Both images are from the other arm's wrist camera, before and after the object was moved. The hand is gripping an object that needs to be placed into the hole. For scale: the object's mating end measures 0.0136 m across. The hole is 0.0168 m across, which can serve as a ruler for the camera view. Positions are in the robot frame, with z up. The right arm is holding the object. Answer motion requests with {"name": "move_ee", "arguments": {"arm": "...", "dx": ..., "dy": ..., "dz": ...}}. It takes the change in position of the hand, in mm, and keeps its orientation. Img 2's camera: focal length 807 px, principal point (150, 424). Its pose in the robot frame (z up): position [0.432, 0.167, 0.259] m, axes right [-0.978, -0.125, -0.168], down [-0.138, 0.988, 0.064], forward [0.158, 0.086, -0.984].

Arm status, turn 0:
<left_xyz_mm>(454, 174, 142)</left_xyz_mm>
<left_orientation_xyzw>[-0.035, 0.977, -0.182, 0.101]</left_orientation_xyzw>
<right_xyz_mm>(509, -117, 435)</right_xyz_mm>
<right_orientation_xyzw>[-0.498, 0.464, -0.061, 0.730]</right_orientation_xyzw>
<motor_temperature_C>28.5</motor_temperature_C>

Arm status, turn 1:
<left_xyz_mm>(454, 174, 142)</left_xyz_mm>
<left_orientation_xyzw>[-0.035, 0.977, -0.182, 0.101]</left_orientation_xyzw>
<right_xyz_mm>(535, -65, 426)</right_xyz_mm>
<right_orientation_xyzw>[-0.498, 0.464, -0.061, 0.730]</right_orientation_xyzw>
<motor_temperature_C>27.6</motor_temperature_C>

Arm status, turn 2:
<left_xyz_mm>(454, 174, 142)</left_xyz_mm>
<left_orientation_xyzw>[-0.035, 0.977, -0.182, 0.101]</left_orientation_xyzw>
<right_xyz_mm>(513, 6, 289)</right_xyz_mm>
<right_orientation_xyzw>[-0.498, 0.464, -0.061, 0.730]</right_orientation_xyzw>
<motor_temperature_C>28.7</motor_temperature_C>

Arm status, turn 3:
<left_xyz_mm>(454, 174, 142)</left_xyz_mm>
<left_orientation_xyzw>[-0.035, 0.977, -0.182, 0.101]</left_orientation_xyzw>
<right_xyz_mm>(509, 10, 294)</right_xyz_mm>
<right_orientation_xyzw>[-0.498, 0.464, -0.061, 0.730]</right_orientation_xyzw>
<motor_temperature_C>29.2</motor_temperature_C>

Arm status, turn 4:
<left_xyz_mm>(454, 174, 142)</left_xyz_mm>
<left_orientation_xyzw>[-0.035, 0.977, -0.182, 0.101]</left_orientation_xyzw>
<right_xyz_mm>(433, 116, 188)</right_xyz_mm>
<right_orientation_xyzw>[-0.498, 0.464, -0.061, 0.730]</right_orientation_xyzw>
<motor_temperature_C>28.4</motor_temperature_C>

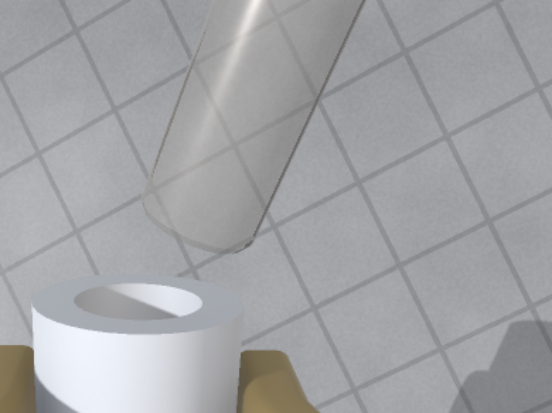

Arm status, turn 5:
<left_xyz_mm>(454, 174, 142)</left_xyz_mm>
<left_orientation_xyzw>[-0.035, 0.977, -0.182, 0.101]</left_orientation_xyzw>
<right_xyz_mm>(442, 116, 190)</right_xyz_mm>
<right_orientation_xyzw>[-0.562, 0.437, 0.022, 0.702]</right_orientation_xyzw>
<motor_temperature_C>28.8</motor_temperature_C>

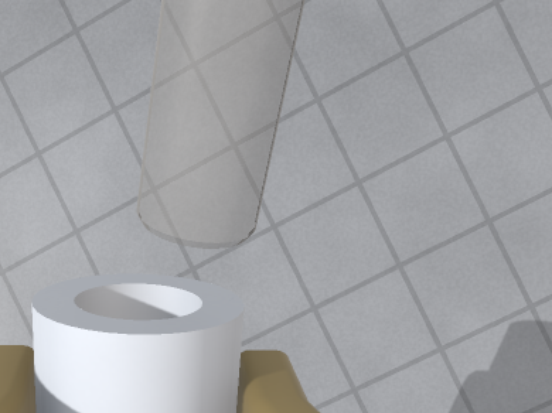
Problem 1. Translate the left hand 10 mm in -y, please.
{"name": "move_ee", "arguments": {"arm": "left", "dx": 0, "dy": -10, "dz": 0}}

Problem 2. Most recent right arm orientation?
[-0.562, 0.437, 0.022, 0.702]
